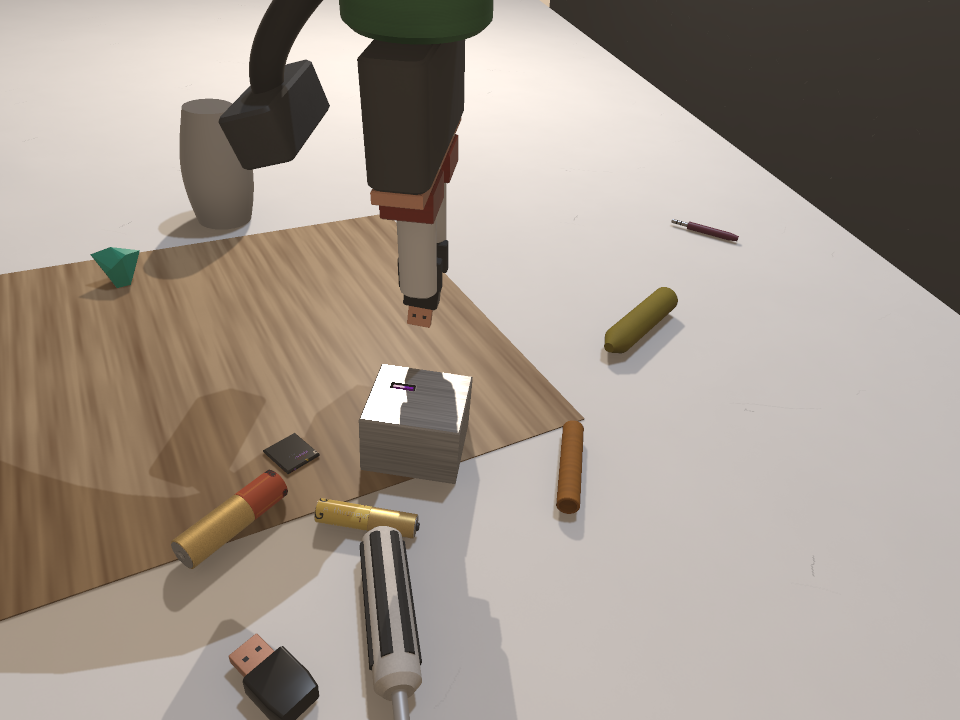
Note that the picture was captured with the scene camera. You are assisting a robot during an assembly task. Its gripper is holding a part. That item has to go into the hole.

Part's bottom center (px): (419, 324)
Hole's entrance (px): (403, 386)
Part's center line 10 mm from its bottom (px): (420, 307)
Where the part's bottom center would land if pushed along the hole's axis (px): (418, 343)
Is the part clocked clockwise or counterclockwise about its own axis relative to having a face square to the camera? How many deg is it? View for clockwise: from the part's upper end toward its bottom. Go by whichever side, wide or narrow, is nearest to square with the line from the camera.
Clockwise, 9°
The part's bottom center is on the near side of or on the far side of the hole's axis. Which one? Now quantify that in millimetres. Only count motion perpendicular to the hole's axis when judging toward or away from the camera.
Far side, 36 mm
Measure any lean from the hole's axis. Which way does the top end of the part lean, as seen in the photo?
Right
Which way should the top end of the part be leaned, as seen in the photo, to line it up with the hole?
Left
